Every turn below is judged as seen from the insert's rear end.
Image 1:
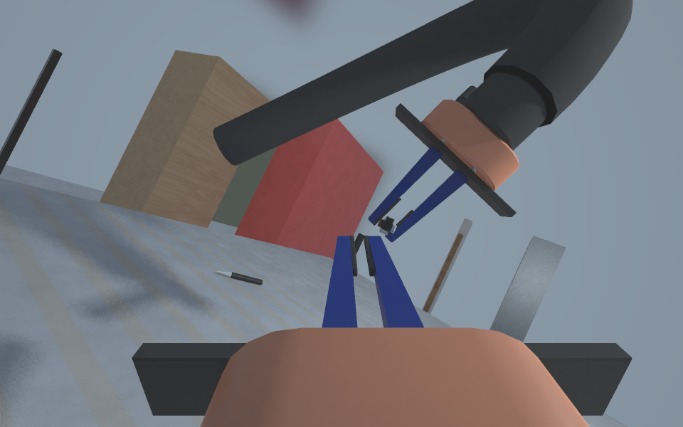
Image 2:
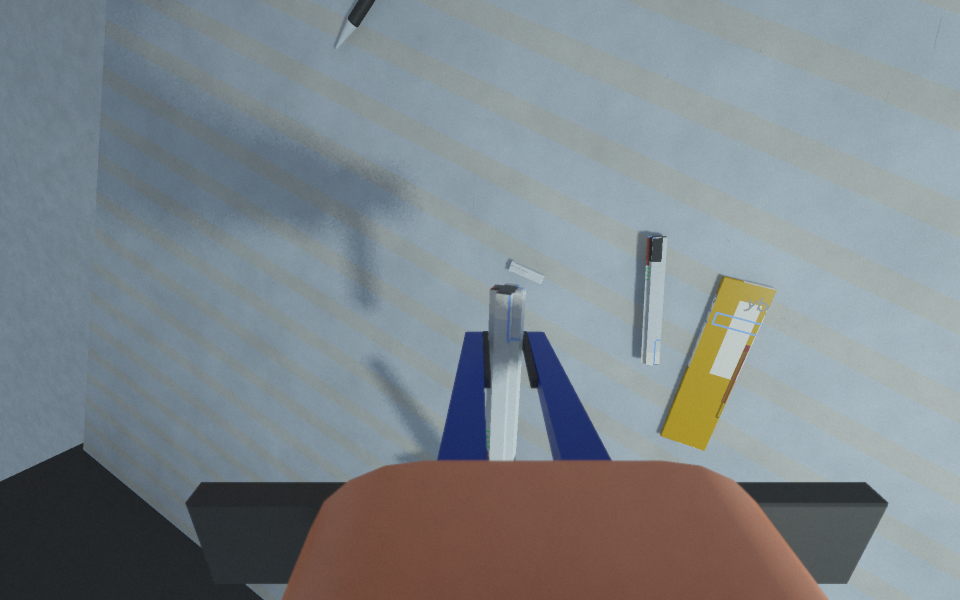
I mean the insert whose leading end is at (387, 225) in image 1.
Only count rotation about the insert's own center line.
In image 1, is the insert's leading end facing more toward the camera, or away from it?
Toward

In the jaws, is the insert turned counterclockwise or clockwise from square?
Clockwise

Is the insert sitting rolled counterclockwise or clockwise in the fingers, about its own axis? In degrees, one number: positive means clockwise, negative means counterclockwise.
20.2

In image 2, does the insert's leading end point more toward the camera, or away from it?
Away
